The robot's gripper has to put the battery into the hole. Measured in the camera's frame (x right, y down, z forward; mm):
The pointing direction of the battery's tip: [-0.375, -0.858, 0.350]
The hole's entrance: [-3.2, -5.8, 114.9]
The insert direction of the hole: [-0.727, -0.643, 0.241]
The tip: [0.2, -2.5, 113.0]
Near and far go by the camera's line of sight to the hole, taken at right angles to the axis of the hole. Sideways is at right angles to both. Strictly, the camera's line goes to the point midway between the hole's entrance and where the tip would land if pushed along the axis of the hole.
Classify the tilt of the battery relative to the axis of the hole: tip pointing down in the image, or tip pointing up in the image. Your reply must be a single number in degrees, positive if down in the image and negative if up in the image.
-23
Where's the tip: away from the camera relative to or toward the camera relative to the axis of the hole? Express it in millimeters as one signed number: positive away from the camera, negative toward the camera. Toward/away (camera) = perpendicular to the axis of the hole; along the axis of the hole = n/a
-0.7
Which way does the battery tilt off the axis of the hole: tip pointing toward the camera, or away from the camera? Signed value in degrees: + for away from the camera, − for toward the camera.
9
